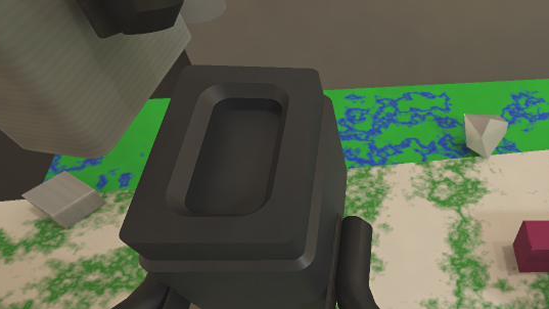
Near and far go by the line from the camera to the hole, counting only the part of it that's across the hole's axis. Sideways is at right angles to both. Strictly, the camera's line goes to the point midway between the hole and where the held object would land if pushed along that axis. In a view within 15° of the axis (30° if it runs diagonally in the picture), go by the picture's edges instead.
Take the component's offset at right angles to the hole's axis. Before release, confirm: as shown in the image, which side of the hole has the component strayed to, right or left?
Left
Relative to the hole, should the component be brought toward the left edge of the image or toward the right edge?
It should be brought toward the right edge.
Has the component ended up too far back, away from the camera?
No
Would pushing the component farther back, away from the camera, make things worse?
No
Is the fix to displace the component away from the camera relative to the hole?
Yes
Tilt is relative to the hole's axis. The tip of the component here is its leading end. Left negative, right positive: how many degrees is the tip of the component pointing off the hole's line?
-2°
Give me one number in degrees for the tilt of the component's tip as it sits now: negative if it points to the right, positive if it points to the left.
+2°
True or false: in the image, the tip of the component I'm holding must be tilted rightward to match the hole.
True
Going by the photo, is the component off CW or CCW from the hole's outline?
It's off 9° CW.
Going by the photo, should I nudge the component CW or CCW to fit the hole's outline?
Nudge it 9° CCW.
